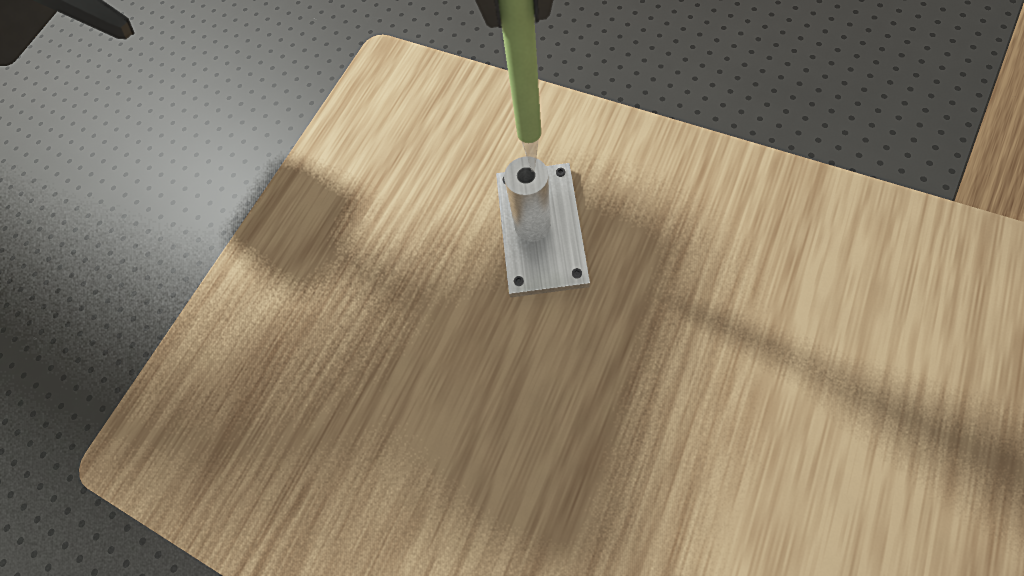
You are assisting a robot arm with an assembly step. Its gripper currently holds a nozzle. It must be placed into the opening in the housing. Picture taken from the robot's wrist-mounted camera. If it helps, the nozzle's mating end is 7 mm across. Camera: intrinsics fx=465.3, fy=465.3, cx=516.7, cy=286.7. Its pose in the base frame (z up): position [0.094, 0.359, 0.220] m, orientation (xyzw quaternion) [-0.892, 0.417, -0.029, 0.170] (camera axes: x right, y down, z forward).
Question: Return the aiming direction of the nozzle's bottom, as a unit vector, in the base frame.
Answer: [0.00, 0.00, -1.00]
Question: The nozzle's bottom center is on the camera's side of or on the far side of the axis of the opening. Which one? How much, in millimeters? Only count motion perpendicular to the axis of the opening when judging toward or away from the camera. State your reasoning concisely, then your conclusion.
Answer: Bottom at (533, 170), opening at (526, 175)
Gap along the axis ≈ 8.7 mm
Pushed straight in, it lands at (534, 182)
Its miss has a component of 7.7 px towards the camera
Scale that way ≈ 2.08 px/mm
Offset = 7.7 / 2.08 = 3.7 mm
Answer: Camera's side, 3.7 mm
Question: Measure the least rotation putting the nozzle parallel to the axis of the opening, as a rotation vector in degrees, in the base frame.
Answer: [0, 0, 0]
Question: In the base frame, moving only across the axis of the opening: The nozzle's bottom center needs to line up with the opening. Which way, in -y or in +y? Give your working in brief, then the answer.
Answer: Move right ≈ -3.1 mm, along [0.72, -0.69, 0.00]
Move away from the camera ≈ 3.7 mm, along [0.69, 0.72, 0.00]
y: -3.1 × -0.69 + 3.7 × 0.72 = 4.8 mm
Answer: +y
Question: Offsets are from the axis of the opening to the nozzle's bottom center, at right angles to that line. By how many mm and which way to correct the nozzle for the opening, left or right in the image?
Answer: 3.1 mm left
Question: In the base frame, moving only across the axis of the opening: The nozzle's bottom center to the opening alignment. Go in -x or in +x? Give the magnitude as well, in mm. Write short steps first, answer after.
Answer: Move right ≈ -3.1 mm, along [0.72, -0.69, 0.00]
Move away from the camera ≈ 3.7 mm, along [0.69, 0.72, 0.00]
x: -3.1 × 0.72 + 3.7 × 0.69 = 0.3 mm
Answer: +x, 0.3 mm
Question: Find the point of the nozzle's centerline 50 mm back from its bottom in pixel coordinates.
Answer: (523, 74)
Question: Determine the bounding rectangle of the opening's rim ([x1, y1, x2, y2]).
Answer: [516, 167, 535, 183]
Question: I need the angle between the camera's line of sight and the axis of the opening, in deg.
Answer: 33 degrees
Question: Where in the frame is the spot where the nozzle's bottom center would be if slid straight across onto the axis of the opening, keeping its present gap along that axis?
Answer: (524, 163)
